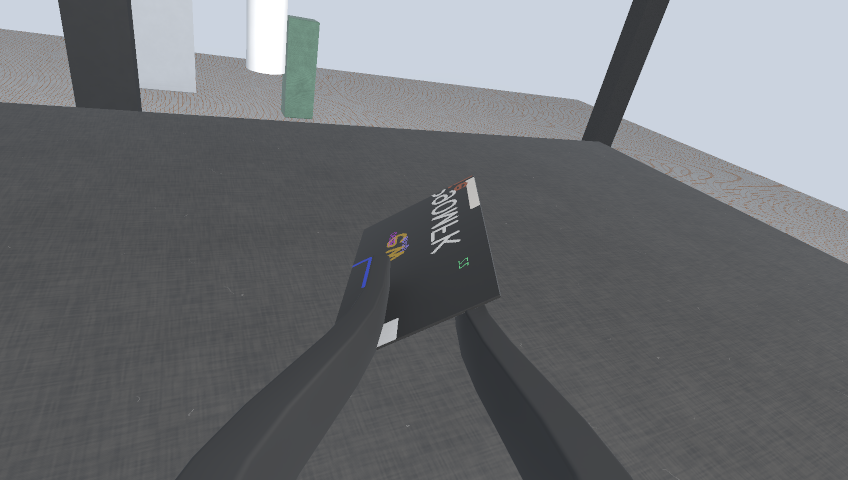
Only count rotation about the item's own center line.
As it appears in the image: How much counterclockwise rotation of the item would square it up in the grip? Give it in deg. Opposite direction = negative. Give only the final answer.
-31.5

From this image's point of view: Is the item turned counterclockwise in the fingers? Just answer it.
yes
